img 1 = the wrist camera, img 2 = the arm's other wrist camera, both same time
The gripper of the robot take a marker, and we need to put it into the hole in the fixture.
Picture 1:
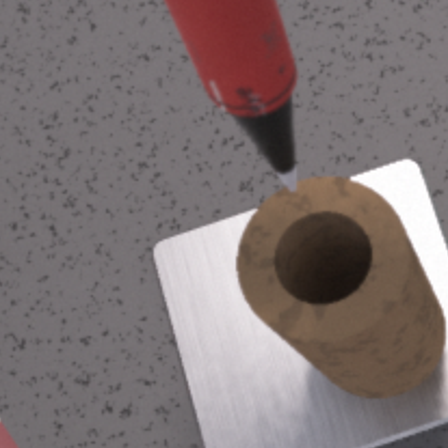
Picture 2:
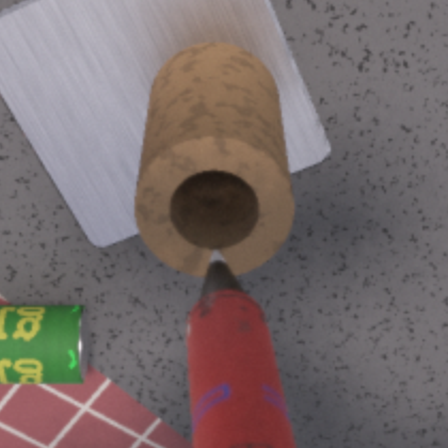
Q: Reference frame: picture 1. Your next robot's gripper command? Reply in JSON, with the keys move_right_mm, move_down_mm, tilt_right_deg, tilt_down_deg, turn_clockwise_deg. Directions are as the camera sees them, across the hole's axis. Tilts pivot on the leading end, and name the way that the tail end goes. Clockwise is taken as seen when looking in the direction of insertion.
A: {"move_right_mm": -0.6, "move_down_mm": 3.7, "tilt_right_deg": -4, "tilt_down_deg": 8, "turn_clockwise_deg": 0}
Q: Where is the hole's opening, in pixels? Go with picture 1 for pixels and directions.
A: [323, 257]
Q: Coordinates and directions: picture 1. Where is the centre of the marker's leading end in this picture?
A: [293, 188]
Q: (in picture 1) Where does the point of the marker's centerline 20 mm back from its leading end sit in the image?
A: [264, 112]
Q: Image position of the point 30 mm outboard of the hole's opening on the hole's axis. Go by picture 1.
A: [272, 190]
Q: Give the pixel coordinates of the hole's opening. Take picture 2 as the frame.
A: [214, 210]
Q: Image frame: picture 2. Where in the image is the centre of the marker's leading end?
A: [215, 253]
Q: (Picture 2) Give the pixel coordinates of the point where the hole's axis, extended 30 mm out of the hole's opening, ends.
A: [214, 296]
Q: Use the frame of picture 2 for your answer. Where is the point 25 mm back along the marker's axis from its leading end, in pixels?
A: [225, 318]
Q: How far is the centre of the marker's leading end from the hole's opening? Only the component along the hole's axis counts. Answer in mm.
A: 22.2 mm
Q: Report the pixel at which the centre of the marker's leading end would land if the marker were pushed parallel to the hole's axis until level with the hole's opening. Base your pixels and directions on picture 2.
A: [215, 193]
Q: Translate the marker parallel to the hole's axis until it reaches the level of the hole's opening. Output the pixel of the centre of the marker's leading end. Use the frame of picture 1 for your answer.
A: [327, 237]
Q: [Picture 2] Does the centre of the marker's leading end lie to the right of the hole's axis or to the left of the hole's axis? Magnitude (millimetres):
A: right, 0.3 mm
